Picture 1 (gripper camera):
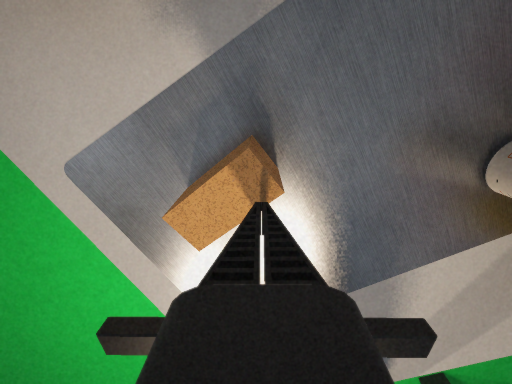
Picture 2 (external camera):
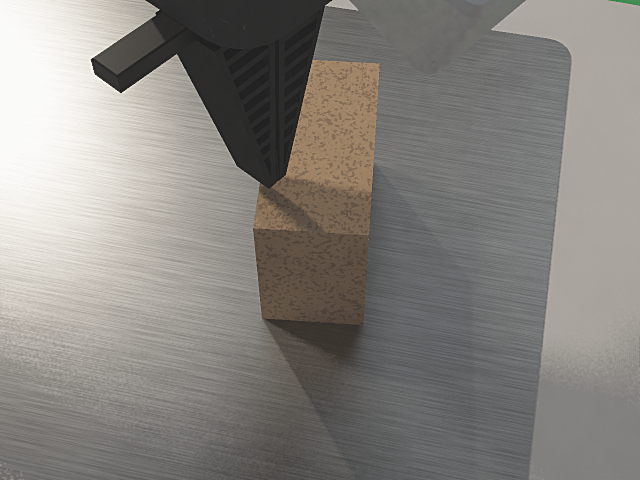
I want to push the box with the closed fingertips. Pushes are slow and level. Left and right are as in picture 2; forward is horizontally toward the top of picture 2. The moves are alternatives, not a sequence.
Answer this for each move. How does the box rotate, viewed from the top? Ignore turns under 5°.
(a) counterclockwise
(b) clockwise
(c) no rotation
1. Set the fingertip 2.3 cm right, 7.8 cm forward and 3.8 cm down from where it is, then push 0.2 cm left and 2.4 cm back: c
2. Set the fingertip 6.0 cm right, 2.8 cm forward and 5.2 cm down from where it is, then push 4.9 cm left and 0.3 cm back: a
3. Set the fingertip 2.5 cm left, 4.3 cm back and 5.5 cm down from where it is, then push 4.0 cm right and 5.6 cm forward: a
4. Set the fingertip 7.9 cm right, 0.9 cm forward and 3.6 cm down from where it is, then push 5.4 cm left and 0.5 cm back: b
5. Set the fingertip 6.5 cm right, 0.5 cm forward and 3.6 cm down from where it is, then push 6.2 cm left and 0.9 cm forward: b
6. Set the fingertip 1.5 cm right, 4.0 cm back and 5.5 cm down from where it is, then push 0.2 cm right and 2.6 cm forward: c
